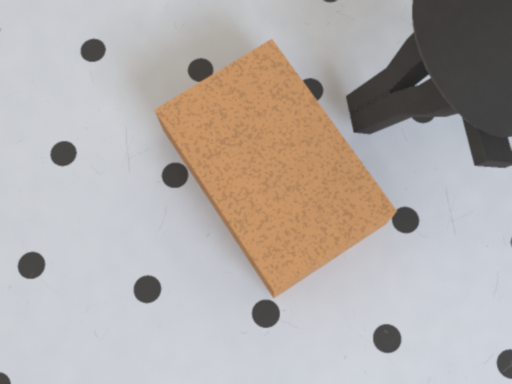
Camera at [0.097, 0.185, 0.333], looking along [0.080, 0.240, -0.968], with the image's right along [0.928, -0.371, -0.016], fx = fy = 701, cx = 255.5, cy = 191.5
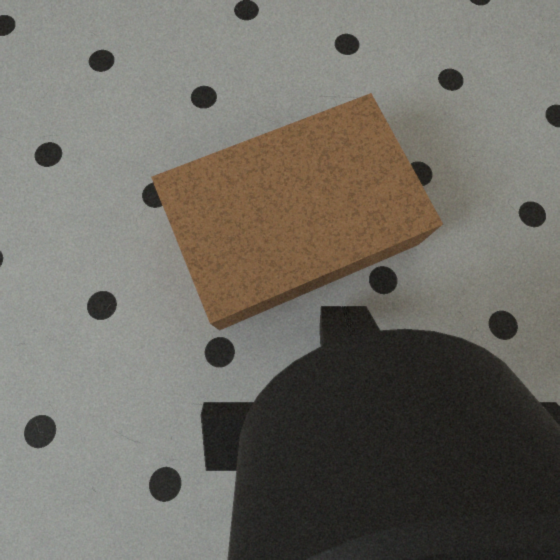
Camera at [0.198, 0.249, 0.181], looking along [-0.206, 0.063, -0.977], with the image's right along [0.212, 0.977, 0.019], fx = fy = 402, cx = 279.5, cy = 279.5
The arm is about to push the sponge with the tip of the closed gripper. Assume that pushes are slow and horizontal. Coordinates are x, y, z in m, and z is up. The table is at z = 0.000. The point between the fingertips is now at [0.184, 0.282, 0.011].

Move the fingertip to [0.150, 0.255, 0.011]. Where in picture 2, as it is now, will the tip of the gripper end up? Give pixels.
[263, 255]

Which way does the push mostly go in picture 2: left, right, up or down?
left

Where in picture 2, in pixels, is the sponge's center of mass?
[294, 213]

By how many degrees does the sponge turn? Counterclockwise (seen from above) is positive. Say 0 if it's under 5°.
-26

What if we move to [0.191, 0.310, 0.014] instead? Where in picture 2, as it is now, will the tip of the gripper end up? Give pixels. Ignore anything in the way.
[413, 318]

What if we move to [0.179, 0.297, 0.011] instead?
[373, 299]
